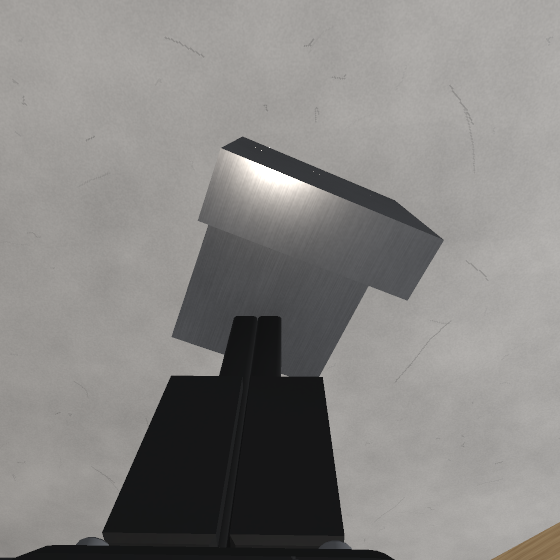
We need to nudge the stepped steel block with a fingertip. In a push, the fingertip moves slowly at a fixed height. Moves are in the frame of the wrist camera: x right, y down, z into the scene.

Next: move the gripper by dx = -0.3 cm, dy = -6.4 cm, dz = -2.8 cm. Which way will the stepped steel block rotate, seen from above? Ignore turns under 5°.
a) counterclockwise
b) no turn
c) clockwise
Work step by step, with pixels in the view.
The push goes from (258, 331) to (240, 123).
In the view, it goes mostly up.
The center of mass is at (289, 256). Projected to the push's height, it's at (290, 263).
The push's line passes left of the center of mass.
Pushing up, left of the center of mass, turns it clockwise.
Answer: c

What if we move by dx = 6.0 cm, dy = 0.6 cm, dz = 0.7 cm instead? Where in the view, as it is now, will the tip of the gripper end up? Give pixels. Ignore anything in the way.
(418, 345)

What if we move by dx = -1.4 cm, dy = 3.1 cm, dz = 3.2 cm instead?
(230, 391)

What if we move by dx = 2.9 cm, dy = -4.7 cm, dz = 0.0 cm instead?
(337, 200)

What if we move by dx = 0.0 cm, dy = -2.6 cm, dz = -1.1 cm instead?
(256, 257)

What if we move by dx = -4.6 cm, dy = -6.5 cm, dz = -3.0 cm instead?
(87, 113)
